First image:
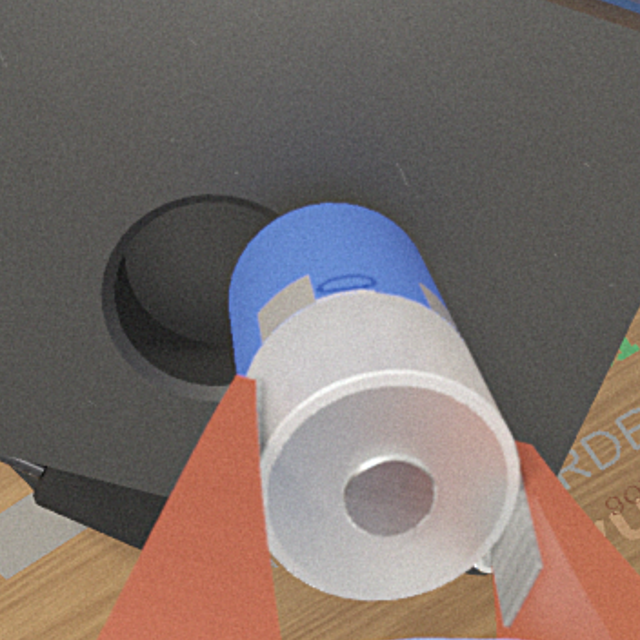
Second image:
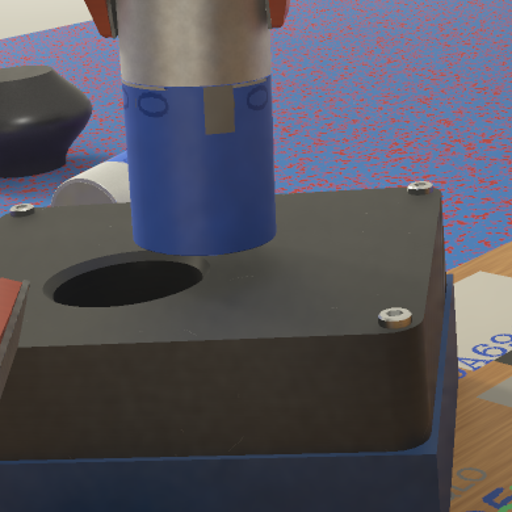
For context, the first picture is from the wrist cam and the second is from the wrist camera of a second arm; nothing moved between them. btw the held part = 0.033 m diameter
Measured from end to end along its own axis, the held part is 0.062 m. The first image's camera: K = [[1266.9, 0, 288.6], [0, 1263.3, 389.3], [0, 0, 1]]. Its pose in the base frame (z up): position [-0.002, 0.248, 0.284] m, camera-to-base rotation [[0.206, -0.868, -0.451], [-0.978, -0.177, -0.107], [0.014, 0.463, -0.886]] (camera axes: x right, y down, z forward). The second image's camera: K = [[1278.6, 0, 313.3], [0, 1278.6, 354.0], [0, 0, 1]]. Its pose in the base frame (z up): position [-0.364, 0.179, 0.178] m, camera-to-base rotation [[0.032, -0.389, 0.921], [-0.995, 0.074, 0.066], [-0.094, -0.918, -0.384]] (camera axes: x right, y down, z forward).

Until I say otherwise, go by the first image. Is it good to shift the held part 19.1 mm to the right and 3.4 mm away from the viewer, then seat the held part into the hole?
Not yet. That move goes the wrong way. Swing the held part's back end 4° to the left, pivoting on its leading end. Move the held part 19.1 mm to the left and 3.4 mm away from the viewer. Then slide it straight in.
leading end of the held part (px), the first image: (328, 298)
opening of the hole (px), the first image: (214, 302)
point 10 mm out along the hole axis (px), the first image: (212, 326)
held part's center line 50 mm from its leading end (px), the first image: (374, 448)
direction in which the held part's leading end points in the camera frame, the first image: [-0.09, -0.46, 0.89]
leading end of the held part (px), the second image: (205, 236)
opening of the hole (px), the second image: (126, 277)
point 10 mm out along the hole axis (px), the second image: (120, 235)
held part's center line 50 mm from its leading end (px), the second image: (193, 13)
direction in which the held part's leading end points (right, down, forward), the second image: [0.02, 0.93, 0.37]
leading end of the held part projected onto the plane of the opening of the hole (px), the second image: (208, 260)
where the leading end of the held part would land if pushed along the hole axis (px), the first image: (327, 283)
